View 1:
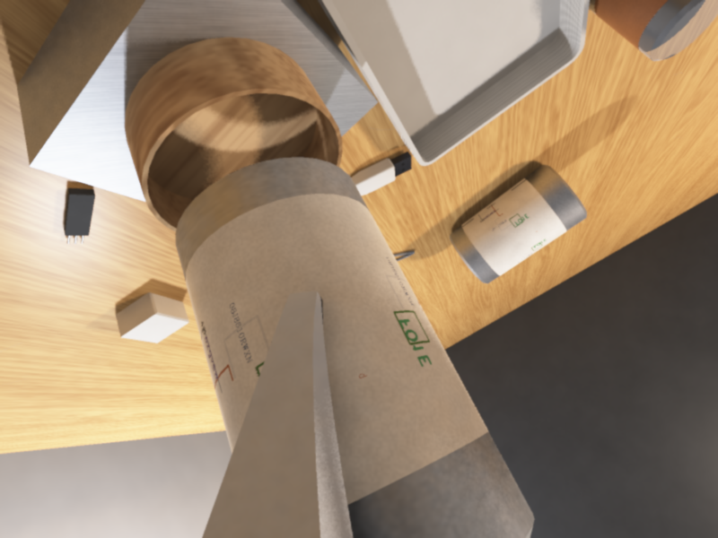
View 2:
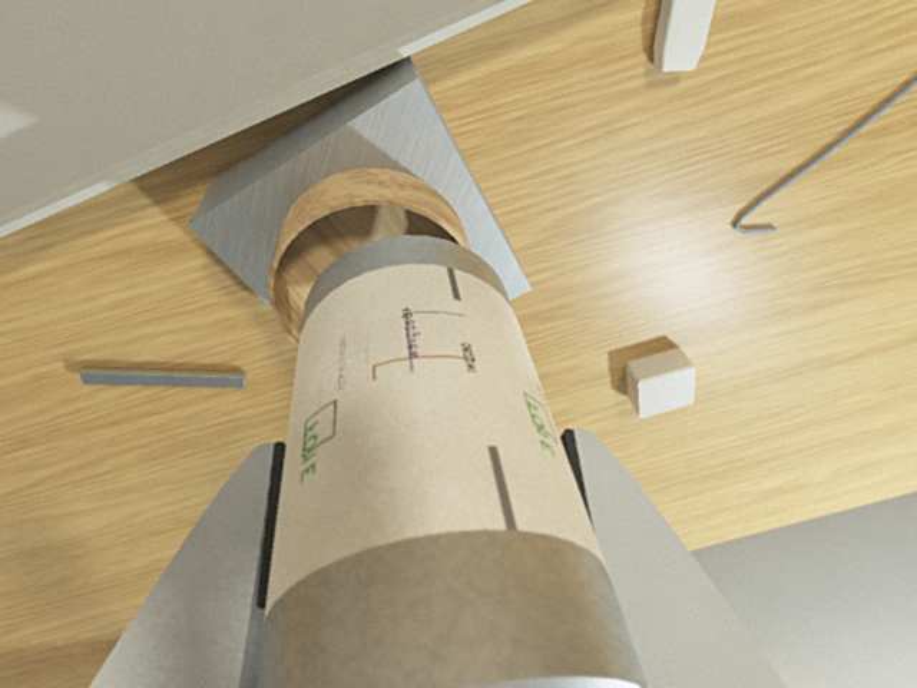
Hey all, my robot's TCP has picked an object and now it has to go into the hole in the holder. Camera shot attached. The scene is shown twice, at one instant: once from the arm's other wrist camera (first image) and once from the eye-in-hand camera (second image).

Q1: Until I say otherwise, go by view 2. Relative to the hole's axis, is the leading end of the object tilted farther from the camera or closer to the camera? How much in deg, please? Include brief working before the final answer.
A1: Leading end at [408, 321]
50 mm back along its center line: [426, 479]
If it were straight, that would be at [427, 472]
The difference has a component of 6.7 px farther from the camera
At about 3.13 px/mm, that's 6.7 / 3.13 = 2.1 mm
Its tail end leans asin(2.1 / 50) = 2° that way, so its leading end points closer to the camera
So: 2° closer

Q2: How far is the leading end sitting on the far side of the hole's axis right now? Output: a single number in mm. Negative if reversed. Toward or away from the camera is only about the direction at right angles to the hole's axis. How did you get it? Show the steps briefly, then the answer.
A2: View 2: leading end at [408, 321], hole at [377, 298]
View 1: leading end at [271, 221], hole at [252, 177]
Let g be the gap along the axis, d the offset away from view 2's camera, and s the offset to the right in view 2
s ≈ 7.9 mm
In view 2 it looks 6.5 mm out along the axis: 0.56 g + 0.83 d - 0.04 s = 6.5
In view 1 it looks 13.7 mm out along the axis: 0.75 g + 0.03 d + 0.66 s = 13.7
Solving: g = 11.3 mm, d = 0.6 mm
So: 0.6
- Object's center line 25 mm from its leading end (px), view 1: [299, 291]
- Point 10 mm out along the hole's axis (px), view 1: [263, 202]
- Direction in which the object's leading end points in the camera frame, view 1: [-0.40, -0.82, 0.41]
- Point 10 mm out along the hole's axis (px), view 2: [378, 319]
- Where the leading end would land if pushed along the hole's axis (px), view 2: [405, 298]
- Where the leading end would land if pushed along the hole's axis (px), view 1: [258, 194]
